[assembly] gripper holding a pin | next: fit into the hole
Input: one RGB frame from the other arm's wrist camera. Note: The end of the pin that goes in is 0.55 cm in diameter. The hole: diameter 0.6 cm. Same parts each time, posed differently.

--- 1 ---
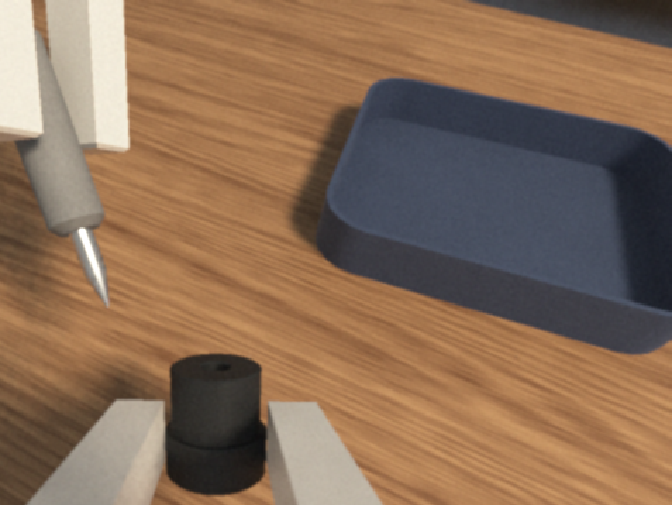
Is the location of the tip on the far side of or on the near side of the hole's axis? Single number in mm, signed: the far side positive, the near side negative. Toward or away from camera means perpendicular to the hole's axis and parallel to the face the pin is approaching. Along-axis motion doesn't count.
20

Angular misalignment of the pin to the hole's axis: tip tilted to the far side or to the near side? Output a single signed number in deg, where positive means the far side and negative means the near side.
-8

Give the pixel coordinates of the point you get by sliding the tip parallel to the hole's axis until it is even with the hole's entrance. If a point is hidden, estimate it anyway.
(110, 344)

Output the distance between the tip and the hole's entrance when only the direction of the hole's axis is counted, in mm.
9 mm

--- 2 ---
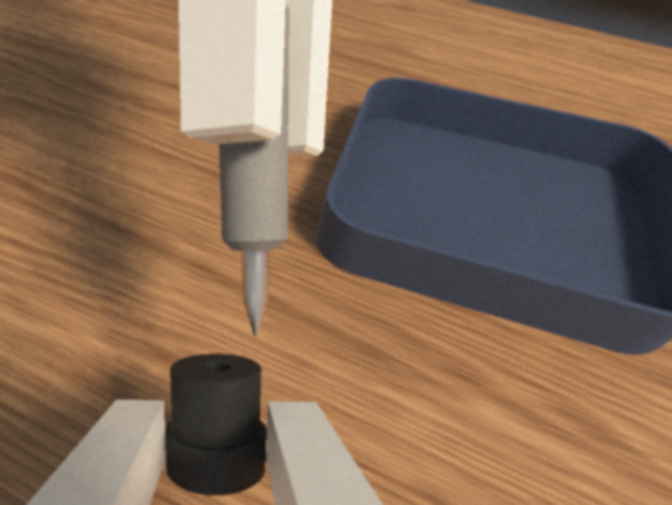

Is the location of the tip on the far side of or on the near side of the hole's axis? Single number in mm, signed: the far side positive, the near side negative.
5

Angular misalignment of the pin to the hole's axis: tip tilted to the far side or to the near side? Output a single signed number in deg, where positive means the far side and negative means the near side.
1

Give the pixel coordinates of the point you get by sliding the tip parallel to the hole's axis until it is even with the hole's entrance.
(254, 359)

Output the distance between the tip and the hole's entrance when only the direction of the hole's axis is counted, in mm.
5 mm

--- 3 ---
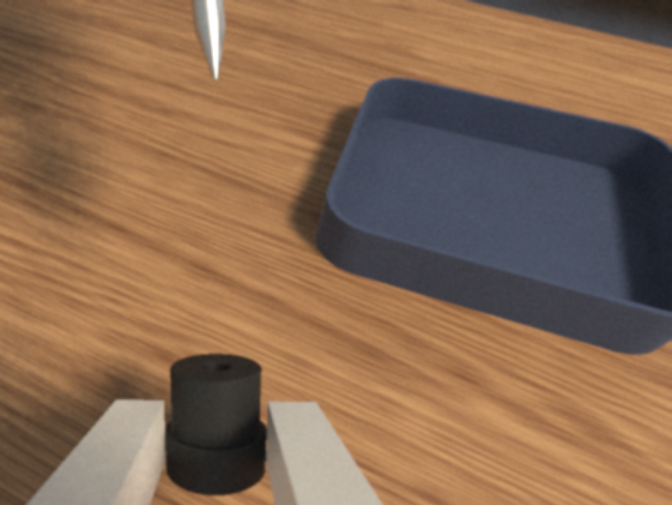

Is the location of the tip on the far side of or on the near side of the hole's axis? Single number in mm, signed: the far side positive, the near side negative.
0

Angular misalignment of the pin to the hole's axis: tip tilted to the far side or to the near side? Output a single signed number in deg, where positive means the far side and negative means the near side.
-6

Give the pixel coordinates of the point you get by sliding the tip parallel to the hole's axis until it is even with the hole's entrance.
(215, 366)

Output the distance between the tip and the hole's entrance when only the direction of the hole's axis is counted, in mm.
53 mm

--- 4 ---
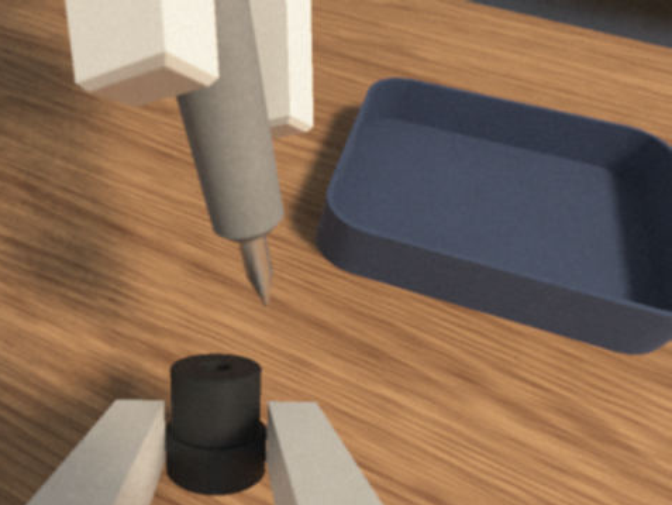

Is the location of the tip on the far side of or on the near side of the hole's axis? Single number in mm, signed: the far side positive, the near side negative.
6

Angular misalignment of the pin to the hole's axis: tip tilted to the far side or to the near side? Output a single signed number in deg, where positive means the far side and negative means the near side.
27

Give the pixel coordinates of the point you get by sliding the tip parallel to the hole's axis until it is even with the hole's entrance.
(264, 358)

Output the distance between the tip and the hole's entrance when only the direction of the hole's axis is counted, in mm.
12 mm

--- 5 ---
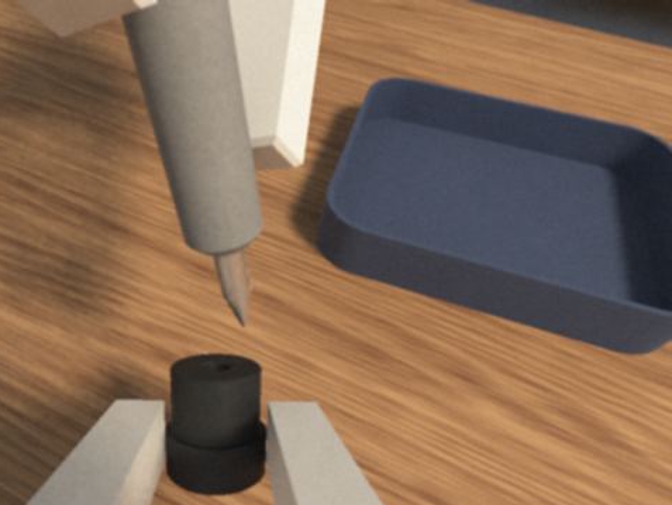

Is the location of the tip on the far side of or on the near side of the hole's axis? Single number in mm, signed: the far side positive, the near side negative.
-4

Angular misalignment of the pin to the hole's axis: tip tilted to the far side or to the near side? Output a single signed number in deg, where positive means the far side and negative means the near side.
25

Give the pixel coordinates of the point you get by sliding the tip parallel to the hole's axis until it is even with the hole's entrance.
(243, 372)

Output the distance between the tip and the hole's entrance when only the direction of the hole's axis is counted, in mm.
10 mm

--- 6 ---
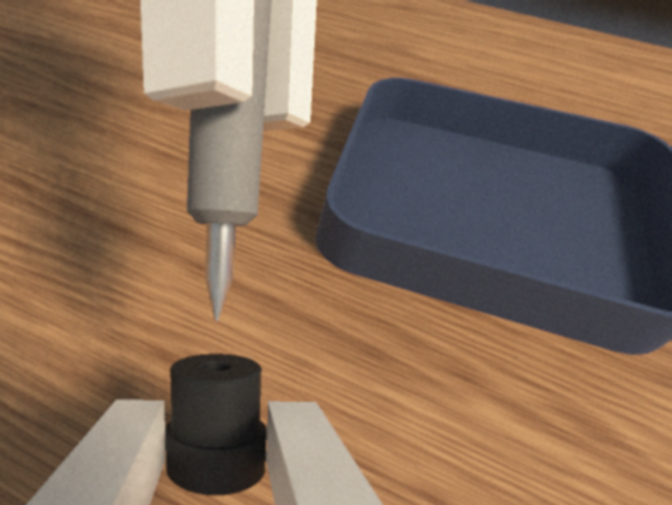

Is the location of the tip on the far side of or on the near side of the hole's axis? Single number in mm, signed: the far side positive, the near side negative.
-3

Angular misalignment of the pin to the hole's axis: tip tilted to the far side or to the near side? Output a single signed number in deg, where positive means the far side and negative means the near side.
-4

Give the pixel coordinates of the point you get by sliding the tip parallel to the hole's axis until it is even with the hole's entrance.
(216, 370)

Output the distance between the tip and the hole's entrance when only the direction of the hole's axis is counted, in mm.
10 mm

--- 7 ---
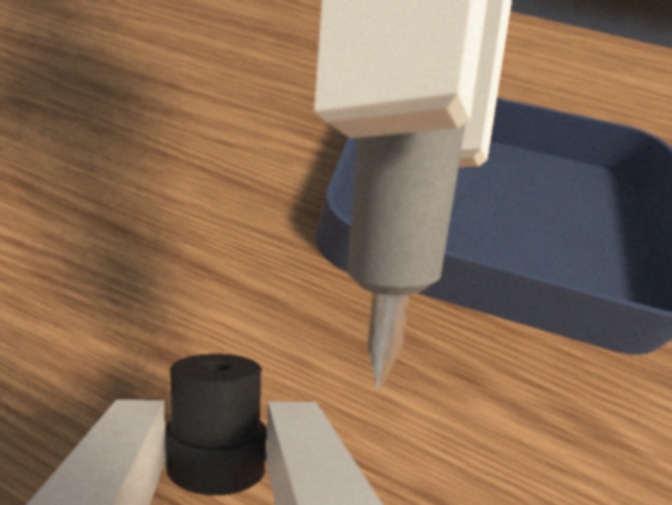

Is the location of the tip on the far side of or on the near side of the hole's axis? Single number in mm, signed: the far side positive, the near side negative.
-13

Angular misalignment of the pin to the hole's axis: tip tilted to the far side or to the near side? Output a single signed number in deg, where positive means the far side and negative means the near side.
10

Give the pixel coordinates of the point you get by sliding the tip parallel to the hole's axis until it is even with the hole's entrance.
(378, 397)

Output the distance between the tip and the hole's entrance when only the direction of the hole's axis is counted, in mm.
2 mm

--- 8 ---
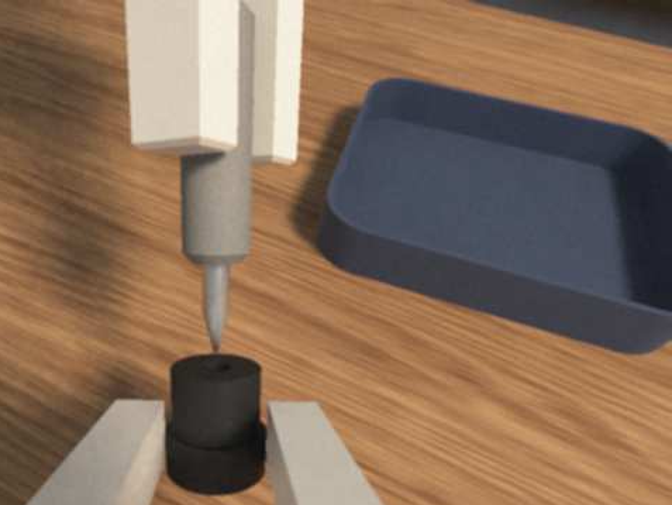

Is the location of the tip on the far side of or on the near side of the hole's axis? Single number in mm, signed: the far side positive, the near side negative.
0

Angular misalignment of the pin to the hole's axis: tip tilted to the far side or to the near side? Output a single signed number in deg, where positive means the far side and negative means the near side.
0

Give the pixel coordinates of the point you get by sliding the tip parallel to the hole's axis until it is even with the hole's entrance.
(215, 365)

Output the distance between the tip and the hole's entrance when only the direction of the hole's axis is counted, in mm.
3 mm
